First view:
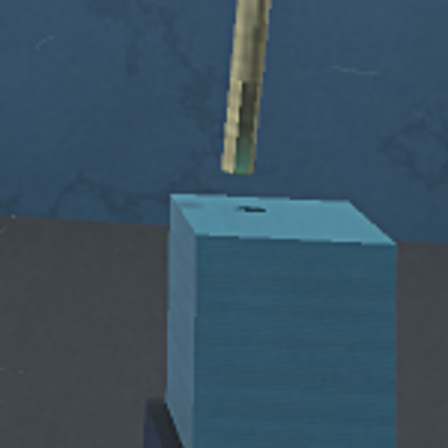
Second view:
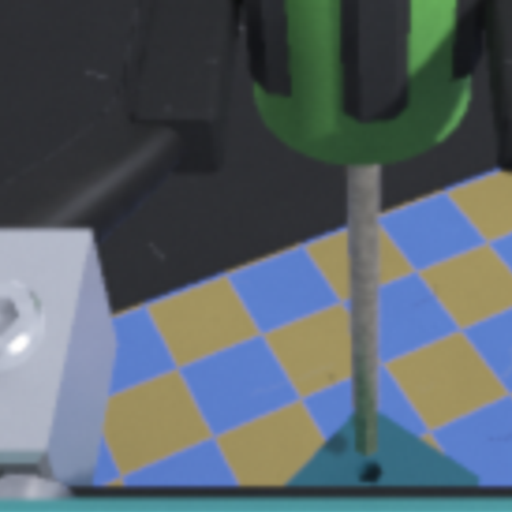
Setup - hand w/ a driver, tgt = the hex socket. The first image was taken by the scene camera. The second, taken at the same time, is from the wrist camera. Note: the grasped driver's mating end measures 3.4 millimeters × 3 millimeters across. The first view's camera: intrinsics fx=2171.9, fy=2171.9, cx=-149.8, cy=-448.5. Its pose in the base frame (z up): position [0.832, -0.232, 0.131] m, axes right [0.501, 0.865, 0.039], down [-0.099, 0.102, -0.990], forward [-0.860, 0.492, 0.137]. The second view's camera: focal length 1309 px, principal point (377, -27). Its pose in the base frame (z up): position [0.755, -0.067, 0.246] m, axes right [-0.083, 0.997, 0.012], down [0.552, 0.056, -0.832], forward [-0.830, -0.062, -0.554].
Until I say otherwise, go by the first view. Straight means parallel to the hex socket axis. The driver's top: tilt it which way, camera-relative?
Away from the camera.
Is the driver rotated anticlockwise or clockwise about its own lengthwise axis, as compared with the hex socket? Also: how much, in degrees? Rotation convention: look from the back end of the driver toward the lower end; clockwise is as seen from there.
Can't tell exactly from this view: somewhere between 36.0° clockwise and 0.0°. I'd look again from closer, or from another side.
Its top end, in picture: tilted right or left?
right
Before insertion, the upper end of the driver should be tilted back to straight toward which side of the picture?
Left
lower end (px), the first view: (237, 172)
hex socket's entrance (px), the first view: (249, 209)
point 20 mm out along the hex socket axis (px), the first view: (252, 17)
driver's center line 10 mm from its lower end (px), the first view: (246, 78)
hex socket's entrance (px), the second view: (369, 471)
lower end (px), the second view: (366, 445)
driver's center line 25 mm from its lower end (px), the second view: (364, 336)
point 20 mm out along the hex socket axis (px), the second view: (370, 371)
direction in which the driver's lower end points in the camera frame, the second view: [0.00, 0.76, 0.65]
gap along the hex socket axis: 3.6 mm
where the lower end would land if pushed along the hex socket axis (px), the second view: (365, 462)
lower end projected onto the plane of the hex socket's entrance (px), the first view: (236, 207)
